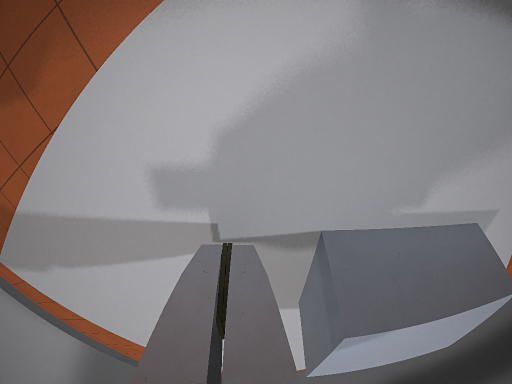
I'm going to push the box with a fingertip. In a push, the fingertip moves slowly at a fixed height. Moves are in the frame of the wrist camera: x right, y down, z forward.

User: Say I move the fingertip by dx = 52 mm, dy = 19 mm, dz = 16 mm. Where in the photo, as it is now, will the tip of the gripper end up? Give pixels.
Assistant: (344, 282)

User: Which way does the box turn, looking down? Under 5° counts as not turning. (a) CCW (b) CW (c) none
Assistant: c

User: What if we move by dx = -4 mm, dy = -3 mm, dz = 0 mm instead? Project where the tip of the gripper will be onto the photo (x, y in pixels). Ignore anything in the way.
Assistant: (219, 245)
